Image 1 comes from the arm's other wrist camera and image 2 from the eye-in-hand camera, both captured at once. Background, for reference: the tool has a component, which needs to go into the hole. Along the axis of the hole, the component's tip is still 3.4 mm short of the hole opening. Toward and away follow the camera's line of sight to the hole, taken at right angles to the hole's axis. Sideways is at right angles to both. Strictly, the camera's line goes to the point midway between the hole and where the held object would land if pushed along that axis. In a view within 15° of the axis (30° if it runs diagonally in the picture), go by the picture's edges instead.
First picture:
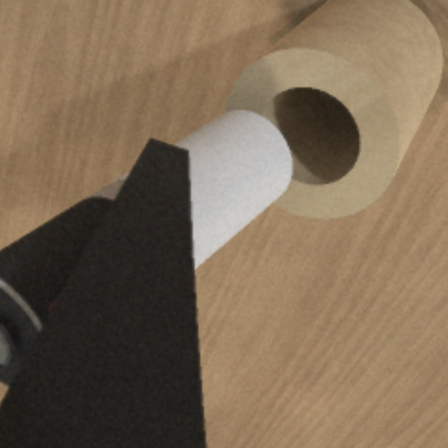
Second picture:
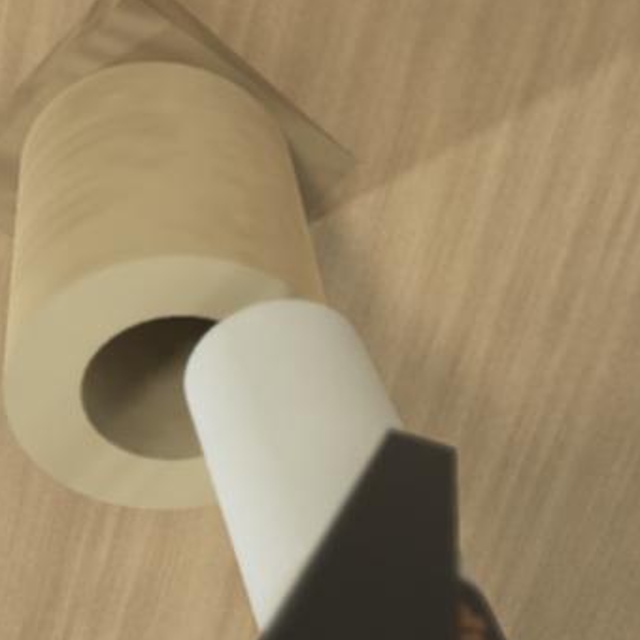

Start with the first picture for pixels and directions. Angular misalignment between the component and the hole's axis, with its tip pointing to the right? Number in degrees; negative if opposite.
7
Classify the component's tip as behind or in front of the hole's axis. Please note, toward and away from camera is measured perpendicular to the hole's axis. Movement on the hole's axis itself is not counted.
behind
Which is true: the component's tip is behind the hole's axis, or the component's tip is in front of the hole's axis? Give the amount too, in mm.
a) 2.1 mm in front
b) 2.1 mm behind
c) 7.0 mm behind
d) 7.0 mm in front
c
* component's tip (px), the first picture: (249, 156)
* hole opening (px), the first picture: (309, 137)
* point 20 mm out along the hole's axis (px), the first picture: (256, 202)
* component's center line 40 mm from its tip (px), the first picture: (64, 290)
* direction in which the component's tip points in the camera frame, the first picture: [0.42, -0.28, 0.86]
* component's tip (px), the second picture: (275, 369)
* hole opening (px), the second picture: (179, 390)
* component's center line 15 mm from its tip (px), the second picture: (323, 489)
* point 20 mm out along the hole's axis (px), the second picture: (193, 557)
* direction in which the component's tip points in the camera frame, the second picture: [-0.44, -0.57, 0.69]
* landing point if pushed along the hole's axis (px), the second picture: (270, 345)
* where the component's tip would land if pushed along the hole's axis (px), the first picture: (257, 147)
